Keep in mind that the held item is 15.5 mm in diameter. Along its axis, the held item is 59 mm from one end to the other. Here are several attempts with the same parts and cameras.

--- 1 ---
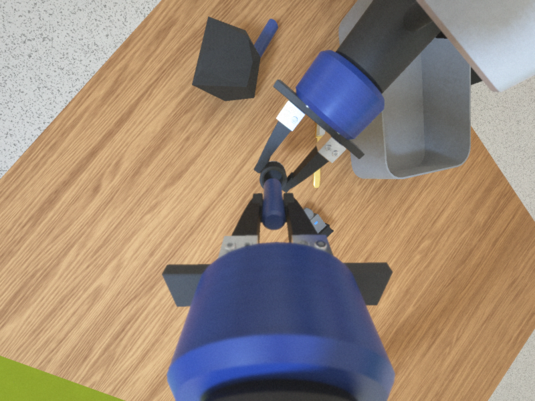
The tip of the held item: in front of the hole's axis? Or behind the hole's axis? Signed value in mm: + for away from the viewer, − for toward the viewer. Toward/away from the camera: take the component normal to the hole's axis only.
-0.8

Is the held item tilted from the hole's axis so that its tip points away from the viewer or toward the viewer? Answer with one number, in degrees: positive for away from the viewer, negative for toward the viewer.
-3

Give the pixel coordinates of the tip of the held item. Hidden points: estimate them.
[272, 185]

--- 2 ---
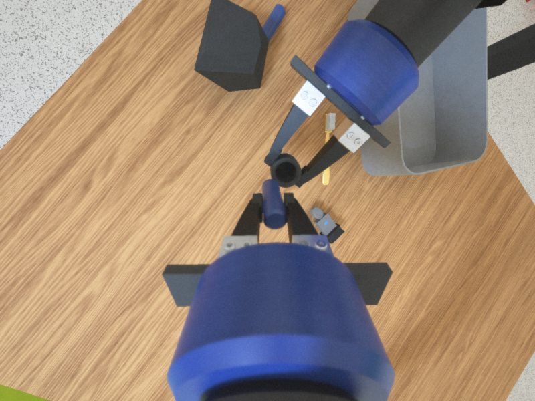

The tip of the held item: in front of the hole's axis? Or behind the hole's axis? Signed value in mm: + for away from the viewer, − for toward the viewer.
+9.2

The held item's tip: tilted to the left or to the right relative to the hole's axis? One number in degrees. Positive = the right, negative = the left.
-2

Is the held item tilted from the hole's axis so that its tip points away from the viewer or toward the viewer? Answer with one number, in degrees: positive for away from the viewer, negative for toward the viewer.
-3

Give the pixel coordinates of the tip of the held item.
[270, 186]

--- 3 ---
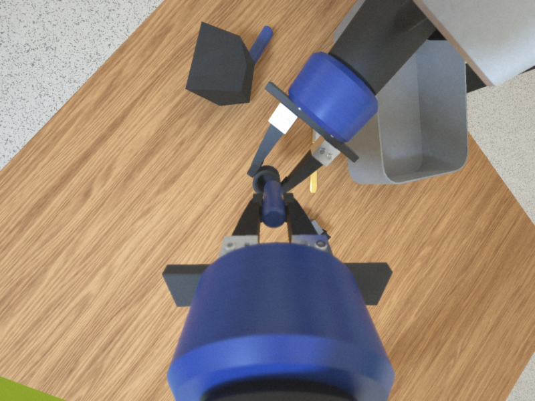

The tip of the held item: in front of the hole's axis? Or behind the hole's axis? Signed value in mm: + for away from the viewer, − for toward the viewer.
-0.1

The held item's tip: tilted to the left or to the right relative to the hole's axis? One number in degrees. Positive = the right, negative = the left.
0

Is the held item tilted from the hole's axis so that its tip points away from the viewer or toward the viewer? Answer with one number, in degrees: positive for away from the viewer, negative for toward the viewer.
-1

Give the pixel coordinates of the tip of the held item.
[272, 187]

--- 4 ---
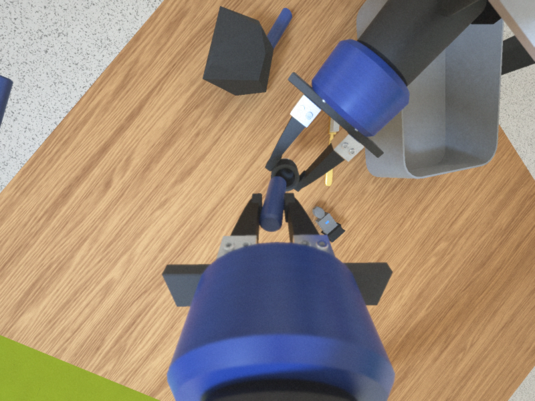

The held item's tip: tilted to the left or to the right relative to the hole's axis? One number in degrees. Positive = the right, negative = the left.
+5

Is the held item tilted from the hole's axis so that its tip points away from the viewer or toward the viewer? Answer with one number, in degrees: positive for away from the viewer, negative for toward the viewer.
-6

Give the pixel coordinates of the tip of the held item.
[277, 183]

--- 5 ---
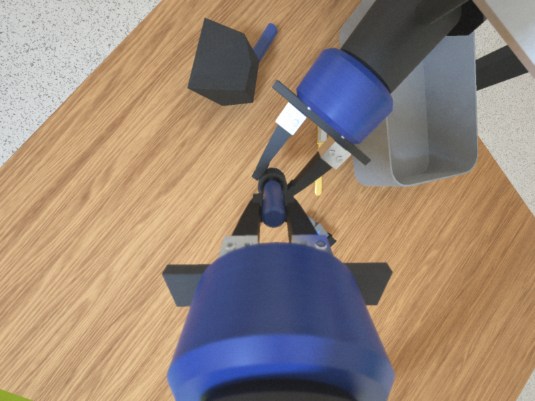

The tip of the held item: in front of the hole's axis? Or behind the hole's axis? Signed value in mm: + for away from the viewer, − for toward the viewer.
0.0

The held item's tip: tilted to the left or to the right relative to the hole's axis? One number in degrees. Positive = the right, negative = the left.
0

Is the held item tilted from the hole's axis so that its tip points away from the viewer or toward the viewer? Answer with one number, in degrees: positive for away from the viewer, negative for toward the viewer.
0

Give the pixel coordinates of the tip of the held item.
[272, 188]

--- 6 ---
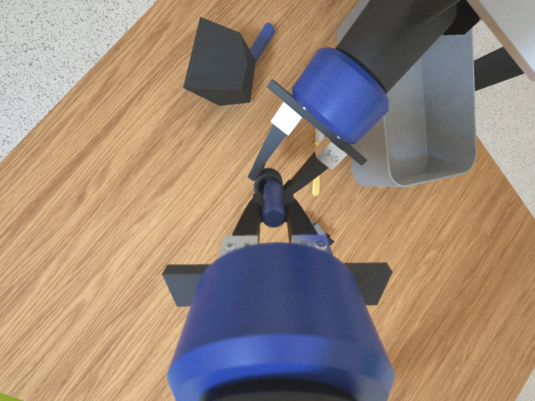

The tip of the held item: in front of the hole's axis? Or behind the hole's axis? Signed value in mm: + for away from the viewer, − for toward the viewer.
+0.1

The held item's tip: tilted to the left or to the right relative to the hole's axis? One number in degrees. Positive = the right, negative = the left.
0

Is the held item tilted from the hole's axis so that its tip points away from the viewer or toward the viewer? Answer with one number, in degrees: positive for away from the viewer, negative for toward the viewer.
0

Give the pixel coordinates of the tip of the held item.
[272, 188]

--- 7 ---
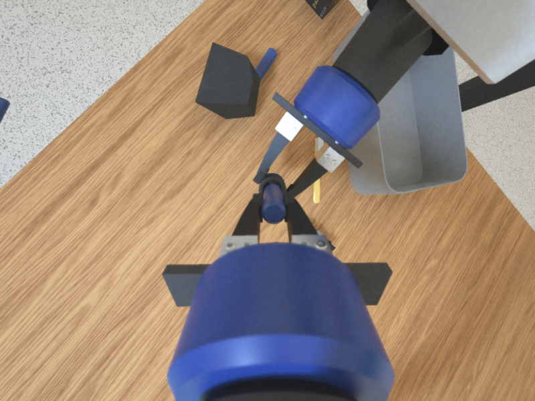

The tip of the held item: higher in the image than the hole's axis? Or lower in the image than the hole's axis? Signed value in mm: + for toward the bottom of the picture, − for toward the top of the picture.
-1.8

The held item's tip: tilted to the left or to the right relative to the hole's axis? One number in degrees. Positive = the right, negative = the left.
0

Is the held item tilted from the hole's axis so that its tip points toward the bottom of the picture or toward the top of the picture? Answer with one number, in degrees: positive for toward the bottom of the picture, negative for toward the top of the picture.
+2

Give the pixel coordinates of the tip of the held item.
[272, 192]
